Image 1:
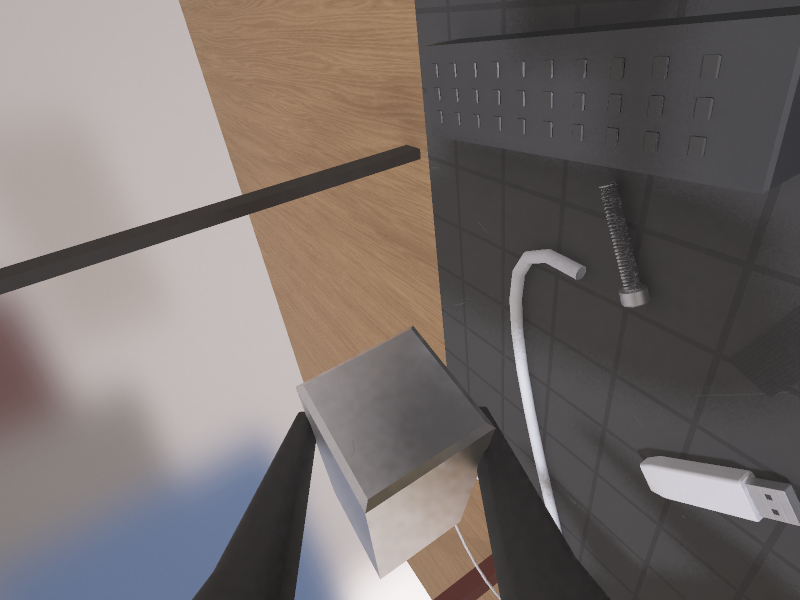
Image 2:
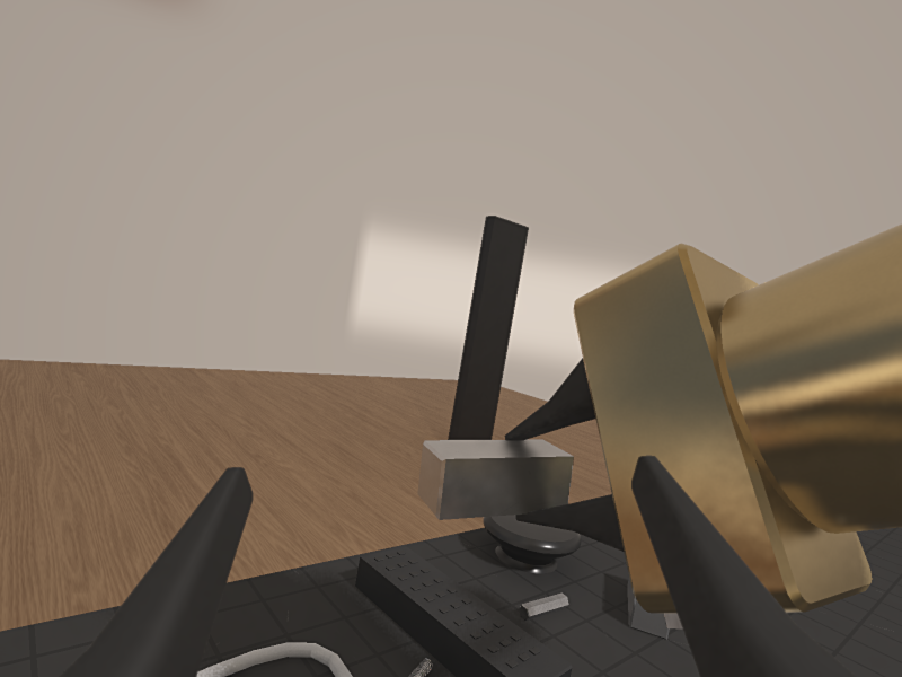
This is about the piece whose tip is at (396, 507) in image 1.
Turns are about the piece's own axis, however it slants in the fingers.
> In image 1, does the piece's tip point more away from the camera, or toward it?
Away
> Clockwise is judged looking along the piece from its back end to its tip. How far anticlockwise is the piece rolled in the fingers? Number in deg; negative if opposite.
+31
